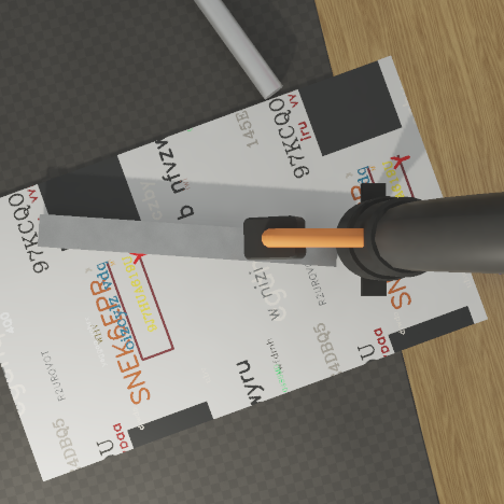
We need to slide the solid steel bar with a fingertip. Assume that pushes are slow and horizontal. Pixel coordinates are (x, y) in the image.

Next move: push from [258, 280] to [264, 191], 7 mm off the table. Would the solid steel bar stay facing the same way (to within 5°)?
No
